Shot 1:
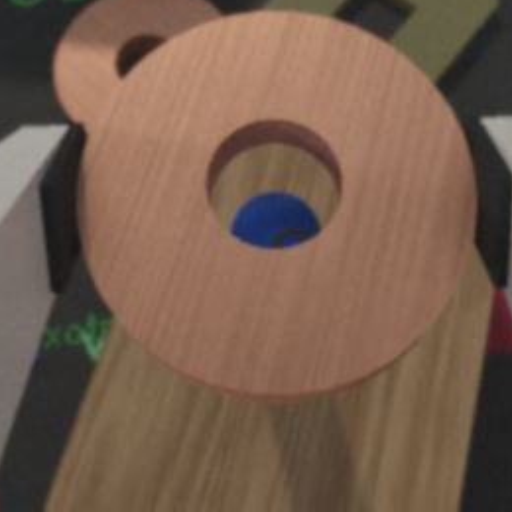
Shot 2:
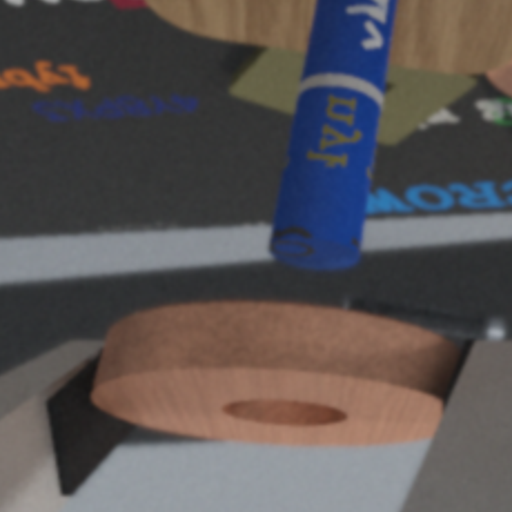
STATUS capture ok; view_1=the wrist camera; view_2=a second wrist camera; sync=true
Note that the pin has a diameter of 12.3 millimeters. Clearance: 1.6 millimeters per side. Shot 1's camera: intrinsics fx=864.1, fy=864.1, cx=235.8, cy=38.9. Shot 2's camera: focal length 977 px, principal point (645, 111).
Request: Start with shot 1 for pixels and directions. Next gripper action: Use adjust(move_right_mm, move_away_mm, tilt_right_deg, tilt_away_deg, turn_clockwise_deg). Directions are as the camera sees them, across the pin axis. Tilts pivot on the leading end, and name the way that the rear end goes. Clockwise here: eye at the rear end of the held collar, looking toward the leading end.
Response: adjust(0.0, 0.3, 0, 0, 0)
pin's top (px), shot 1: (275, 235)
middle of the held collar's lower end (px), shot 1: (274, 203)
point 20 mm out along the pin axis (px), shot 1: (274, 184)
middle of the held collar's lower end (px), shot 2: (296, 354)
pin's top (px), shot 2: (314, 254)
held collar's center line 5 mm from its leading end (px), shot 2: (289, 392)
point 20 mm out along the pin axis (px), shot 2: (289, 399)
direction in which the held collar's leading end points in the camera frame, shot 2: [0.00, -0.87, 0.49]
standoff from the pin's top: 14.2 mm
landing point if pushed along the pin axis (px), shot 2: (313, 253)
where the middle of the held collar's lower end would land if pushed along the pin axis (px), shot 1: (276, 237)
